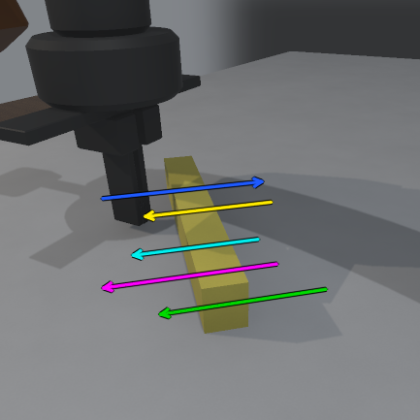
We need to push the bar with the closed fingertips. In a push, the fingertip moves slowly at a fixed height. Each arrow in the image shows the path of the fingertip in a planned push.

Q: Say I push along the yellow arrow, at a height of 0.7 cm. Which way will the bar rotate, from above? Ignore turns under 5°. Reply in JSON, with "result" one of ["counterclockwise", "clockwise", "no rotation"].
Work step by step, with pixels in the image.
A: The push goes from (271, 202) to (145, 216).
In the image, it goes mostly left.
The center of mass is at (196, 223). Projected to the push's height, it's at (197, 230).
The push's line passes above the center of mass.
Pushing left, above the center of mass, turns it counterclockwise.
Answer: {"result": "counterclockwise"}
